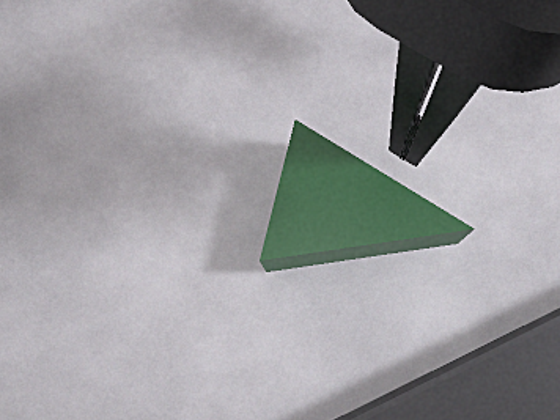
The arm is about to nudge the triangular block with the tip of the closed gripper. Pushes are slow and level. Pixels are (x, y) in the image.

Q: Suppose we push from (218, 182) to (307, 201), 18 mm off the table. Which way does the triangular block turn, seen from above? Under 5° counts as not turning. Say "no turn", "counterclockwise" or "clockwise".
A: no turn
